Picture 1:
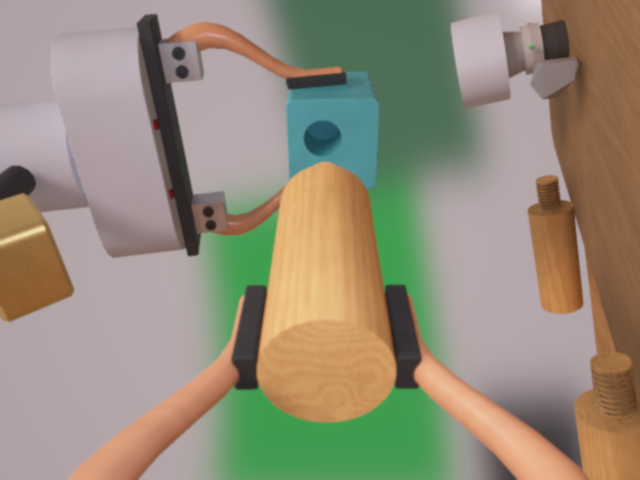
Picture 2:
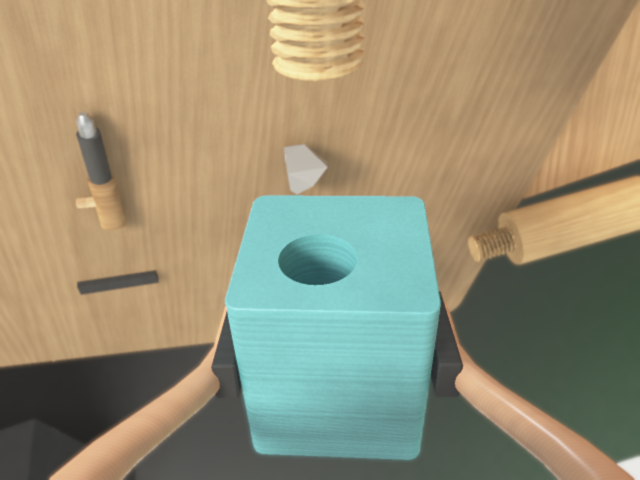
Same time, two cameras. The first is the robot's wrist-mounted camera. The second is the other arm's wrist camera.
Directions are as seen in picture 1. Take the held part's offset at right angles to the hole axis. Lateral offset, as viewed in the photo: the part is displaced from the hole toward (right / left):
Right
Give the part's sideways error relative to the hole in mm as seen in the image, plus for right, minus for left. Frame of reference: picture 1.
+1.0 mm
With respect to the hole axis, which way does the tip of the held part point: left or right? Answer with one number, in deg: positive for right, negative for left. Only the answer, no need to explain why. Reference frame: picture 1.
0
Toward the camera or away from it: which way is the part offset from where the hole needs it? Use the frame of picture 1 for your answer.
Away
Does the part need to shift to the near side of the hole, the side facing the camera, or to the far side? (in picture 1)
near
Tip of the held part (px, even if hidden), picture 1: (325, 180)
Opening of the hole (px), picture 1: (322, 138)
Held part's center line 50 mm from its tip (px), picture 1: (325, 245)
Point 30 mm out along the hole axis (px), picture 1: (322, 163)
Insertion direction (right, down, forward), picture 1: [0.01, -0.51, 0.86]
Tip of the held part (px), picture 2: (318, 65)
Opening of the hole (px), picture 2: (317, 258)
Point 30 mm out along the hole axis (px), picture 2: (311, 134)
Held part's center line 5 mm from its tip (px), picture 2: (317, 35)
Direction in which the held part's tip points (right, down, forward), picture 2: [0.03, 0.79, 0.61]
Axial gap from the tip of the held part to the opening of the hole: 42.7 mm
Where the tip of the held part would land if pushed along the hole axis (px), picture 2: (325, 255)
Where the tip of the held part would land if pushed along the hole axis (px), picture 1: (324, 142)
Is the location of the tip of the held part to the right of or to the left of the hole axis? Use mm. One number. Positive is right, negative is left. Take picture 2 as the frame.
1.7
